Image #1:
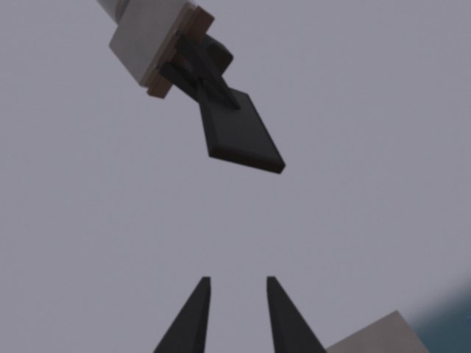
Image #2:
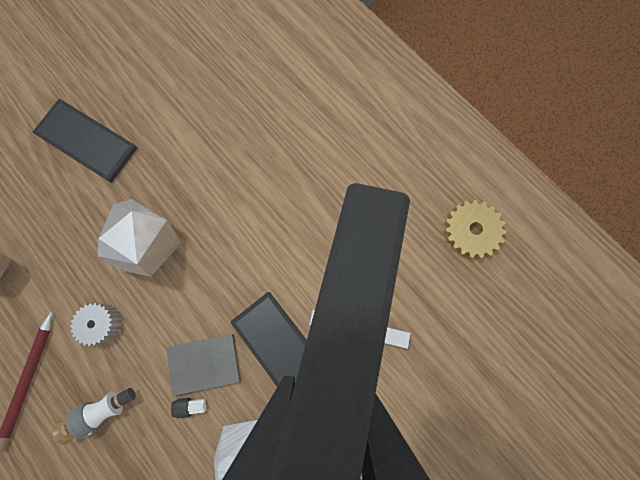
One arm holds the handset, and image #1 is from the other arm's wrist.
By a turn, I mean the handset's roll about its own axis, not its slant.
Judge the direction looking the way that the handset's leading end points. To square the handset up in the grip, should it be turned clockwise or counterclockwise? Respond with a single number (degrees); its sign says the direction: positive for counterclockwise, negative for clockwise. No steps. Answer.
+15
